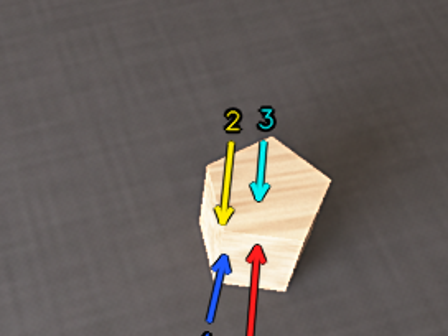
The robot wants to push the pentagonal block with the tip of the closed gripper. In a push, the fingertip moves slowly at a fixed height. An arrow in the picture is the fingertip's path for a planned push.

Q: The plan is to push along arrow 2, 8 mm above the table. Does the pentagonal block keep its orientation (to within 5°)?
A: No
